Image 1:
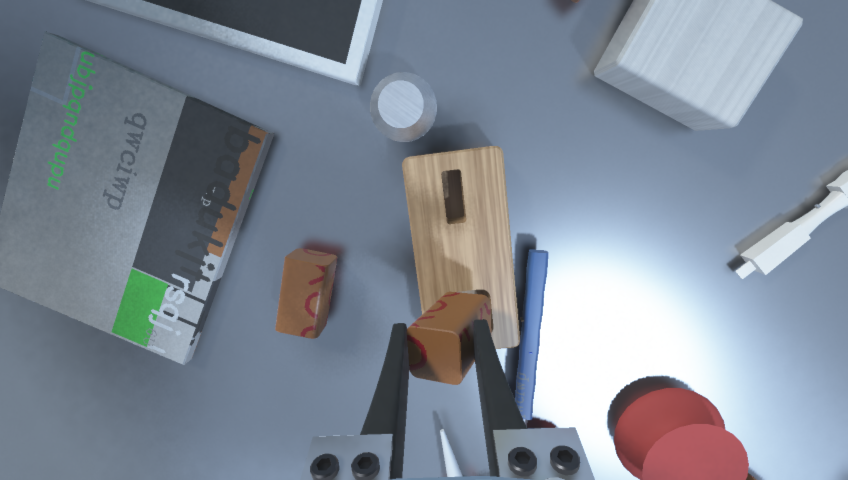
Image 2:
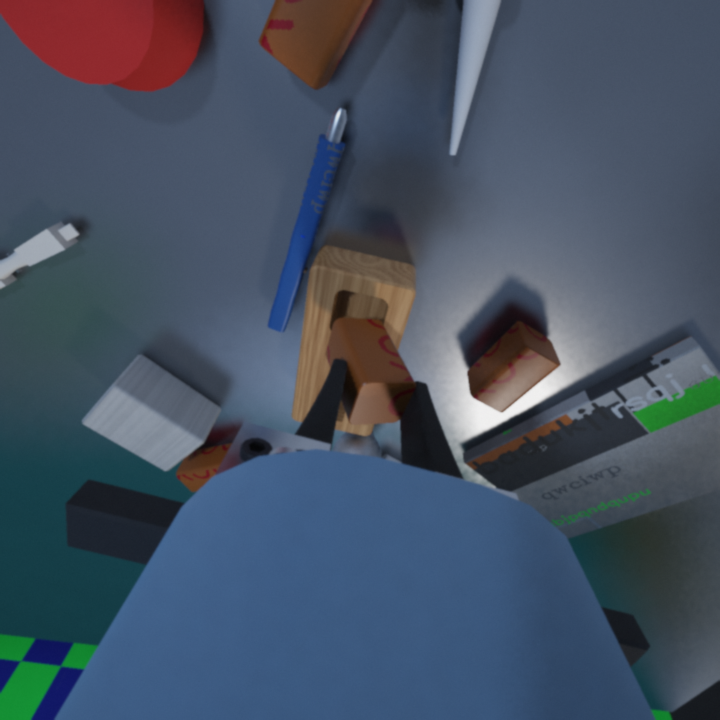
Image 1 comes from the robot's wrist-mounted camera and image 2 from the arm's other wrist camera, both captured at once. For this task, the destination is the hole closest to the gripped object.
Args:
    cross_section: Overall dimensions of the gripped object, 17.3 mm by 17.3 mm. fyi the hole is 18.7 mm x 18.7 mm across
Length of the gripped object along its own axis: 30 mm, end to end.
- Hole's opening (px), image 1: (467, 314)
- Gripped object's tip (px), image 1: (467, 315)
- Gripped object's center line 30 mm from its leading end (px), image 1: (433, 355)
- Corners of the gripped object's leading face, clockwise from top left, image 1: (443, 290), (490, 295), (492, 341), (446, 335)
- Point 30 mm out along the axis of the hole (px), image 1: (473, 350)
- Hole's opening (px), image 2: (358, 317)
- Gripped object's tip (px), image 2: (353, 339)
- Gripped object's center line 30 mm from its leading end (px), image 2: (382, 403)
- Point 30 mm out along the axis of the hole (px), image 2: (346, 372)
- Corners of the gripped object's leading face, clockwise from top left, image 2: (334, 316), (384, 319), (370, 359), (323, 358)
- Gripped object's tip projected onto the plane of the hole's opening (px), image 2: (356, 324)
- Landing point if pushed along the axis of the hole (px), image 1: (466, 306)

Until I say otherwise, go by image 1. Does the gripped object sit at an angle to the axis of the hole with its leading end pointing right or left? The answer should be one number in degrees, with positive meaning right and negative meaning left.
23

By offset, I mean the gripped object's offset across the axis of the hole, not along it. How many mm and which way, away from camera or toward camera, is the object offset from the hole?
3 mm toward the camera.

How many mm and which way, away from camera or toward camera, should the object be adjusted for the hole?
3 mm away from the camera.

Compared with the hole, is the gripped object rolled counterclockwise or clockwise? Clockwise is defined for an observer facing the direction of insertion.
Clockwise
